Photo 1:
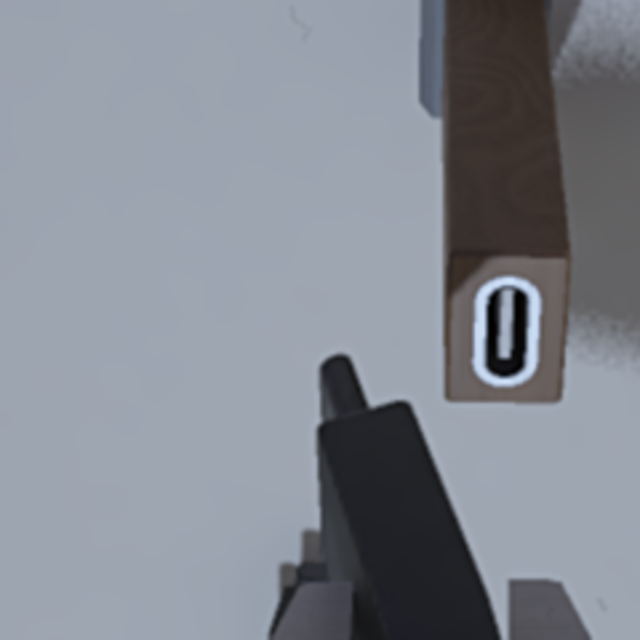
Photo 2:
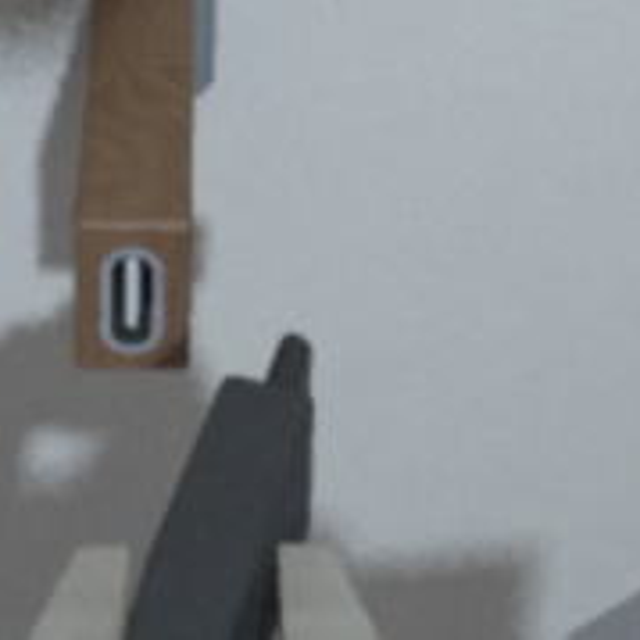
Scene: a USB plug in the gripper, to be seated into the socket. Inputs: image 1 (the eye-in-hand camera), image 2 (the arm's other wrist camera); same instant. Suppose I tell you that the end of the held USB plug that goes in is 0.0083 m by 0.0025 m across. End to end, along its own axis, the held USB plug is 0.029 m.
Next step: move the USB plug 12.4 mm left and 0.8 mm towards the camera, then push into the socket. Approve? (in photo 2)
Not yet. Swing the USB plug's rear end 18 degrees right, pivoting on its tip. Then make that move, and slide it straight in.

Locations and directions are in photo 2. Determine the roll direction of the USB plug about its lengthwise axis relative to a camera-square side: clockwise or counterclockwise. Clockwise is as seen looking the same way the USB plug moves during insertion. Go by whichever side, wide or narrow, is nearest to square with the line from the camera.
Counterclockwise
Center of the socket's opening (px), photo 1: (506,332)
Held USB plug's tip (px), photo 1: (336,395)
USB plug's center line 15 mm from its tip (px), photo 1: (399,571)
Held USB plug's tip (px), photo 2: (296,374)
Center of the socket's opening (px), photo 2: (131,301)
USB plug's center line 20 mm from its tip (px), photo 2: (211,603)
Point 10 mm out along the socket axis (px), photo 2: (126,404)
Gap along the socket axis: 6.7 mm
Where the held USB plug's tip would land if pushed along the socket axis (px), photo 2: (291,308)
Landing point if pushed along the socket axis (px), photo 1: (340,326)

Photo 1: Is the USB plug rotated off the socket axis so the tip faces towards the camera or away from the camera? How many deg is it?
Towards, 1 degree

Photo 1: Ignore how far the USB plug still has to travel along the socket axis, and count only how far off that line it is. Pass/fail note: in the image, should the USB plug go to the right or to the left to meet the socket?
To the right

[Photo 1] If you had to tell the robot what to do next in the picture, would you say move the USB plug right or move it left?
I'd say move it right.
